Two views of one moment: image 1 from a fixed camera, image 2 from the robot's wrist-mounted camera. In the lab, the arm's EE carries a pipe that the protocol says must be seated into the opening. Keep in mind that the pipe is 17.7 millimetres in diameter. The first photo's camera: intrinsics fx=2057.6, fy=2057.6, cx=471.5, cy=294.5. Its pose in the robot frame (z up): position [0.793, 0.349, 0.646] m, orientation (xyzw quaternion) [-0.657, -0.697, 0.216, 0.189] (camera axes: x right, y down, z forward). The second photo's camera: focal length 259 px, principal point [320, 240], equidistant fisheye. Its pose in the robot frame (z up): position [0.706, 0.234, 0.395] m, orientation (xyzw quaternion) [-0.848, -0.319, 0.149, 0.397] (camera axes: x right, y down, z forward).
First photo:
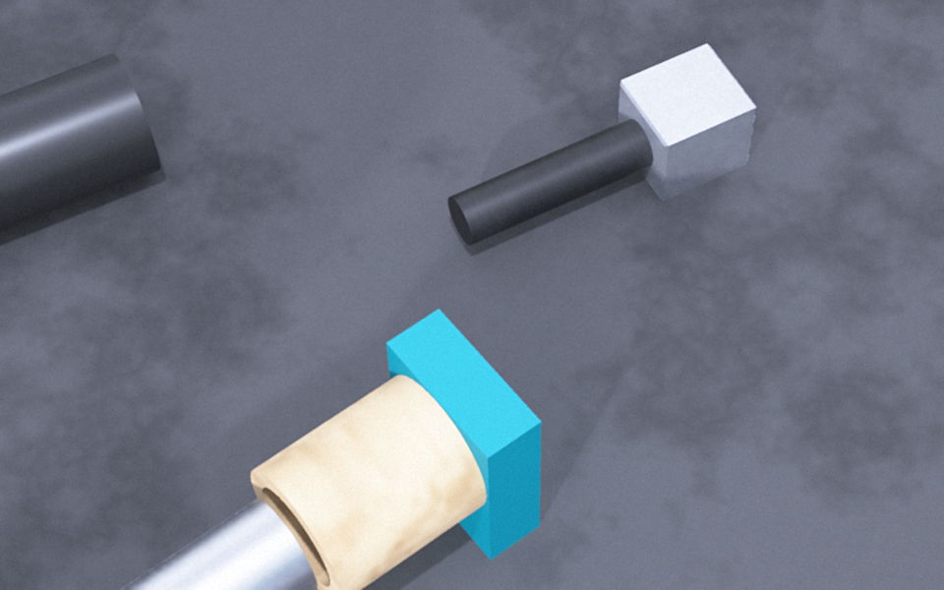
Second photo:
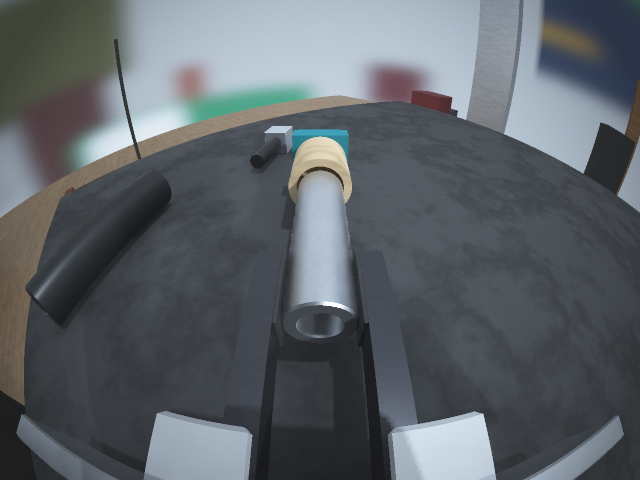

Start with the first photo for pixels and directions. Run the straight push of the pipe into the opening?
Yes. It's lined up and straight, so guide it straight in.
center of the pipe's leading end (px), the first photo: [286, 544]
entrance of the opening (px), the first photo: [296, 537]
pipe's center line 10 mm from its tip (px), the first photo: [235, 579]
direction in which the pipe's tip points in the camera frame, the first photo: [0.79, -0.52, 0.32]
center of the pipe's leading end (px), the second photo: [320, 190]
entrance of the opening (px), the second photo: [320, 188]
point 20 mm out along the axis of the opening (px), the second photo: [320, 215]
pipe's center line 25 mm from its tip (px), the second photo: [320, 228]
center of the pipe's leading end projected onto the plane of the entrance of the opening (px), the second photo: [320, 188]
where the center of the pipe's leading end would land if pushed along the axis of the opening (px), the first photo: [296, 537]
